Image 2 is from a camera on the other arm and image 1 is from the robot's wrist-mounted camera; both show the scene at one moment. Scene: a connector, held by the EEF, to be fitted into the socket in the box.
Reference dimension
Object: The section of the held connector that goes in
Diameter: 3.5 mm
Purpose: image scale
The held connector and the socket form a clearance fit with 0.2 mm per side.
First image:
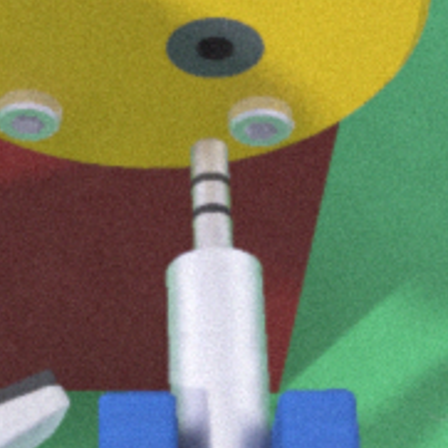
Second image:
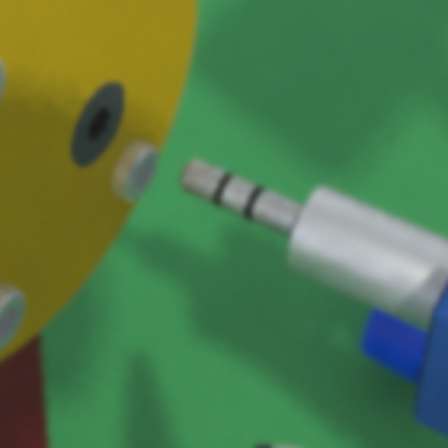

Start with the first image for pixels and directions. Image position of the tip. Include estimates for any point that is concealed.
[208, 145]

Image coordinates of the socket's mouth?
[215, 48]

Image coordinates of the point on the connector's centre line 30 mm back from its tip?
[221, 434]

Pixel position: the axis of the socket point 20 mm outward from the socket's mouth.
[216, 218]

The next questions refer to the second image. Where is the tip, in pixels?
[186, 172]

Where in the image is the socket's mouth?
[98, 124]

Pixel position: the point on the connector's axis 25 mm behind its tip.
[412, 273]

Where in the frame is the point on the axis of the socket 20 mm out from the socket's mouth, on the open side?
[260, 201]

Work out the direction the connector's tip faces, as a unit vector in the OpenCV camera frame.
[-0.86, -0.30, 0.41]

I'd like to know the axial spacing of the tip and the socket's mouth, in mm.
11.6 mm

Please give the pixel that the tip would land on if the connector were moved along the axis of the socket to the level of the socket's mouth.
[94, 129]

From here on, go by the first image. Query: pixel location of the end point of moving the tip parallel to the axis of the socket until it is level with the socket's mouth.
[207, 49]

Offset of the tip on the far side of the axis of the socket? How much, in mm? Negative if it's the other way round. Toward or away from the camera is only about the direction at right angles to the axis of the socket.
0.1

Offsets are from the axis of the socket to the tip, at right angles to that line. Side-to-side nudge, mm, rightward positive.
0.7 mm

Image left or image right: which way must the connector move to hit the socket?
Image right

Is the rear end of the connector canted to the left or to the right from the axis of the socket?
right

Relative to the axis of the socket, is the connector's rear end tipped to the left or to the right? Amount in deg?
right, 2°

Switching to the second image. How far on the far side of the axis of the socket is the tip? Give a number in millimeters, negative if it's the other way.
-0.3

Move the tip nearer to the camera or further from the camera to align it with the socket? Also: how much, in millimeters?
further, 0.3 mm
